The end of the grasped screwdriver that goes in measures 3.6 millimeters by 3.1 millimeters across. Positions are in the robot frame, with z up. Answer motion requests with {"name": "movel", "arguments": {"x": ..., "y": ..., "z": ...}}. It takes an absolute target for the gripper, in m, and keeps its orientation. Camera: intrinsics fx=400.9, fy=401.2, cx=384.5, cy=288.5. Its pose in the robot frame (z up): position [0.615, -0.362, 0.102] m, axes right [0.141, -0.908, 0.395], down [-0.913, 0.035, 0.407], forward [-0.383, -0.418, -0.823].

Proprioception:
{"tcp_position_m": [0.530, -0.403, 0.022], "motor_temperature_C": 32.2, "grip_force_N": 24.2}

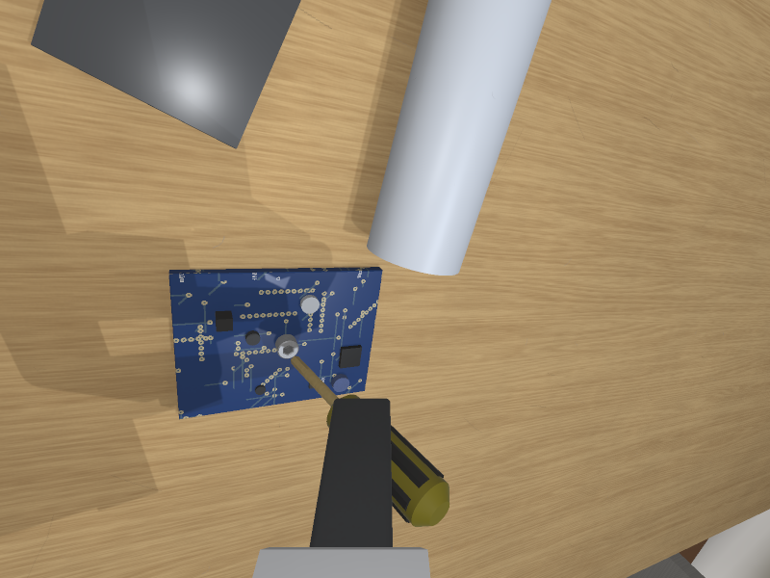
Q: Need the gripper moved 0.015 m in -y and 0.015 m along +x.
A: {"name": "movel", "arguments": {"x": 0.545, "y": -0.418, "z": 0.022}}
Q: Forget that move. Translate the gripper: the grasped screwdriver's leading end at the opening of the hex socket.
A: {"name": "movel", "arguments": {"x": 0.530, "y": -0.402, "z": 0.015}}
